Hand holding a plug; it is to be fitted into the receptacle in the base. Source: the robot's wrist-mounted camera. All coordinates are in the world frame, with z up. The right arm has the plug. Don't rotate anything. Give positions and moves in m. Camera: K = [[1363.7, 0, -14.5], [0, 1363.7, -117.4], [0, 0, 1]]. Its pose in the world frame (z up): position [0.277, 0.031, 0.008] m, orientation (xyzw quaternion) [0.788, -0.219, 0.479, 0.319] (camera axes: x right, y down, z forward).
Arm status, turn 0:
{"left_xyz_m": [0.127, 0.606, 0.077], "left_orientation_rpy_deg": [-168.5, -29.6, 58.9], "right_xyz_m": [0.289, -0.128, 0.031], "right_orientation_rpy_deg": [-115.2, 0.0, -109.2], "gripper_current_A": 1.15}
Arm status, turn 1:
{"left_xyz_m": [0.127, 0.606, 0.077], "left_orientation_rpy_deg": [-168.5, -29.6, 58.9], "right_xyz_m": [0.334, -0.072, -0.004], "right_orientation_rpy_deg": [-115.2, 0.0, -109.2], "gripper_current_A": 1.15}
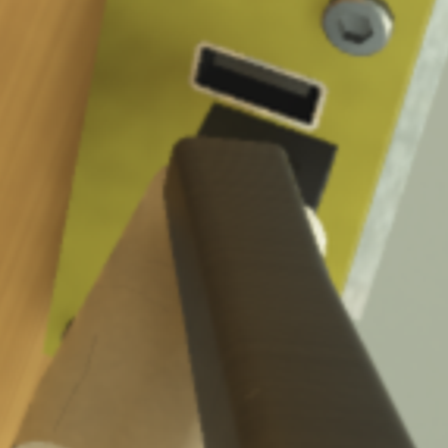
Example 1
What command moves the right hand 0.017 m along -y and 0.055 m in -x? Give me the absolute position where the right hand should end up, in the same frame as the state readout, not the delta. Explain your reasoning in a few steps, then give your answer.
Now at [0.334, -0.072, -0.004]
Move by [-0.055, -0.017, 0.000]
x: 0.334 - 0.055 = 0.279
y: -0.072 - 0.017 = -0.089
z: -0.004 + 0.000 = -0.004
Final answer: [0.279, -0.089, -0.004]

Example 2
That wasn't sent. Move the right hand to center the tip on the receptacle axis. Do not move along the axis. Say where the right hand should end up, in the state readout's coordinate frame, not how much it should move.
[0.334, -0.072, -0.008]
